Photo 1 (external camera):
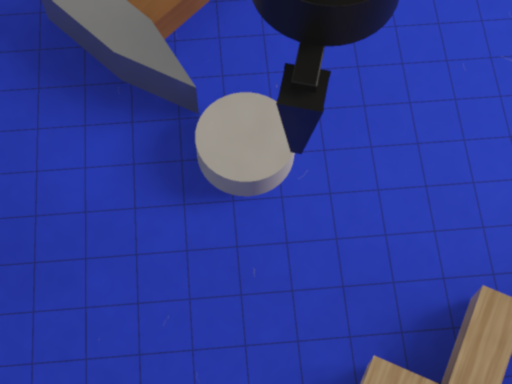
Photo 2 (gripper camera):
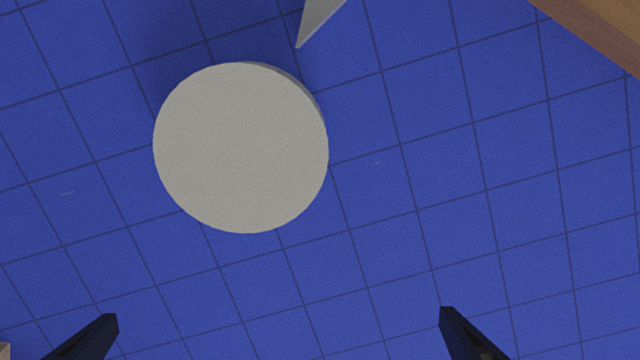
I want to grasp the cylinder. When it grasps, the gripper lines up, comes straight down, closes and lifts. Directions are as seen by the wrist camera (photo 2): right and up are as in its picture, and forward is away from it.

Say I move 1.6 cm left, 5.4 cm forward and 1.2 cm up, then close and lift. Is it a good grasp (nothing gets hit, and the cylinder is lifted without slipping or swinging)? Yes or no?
No
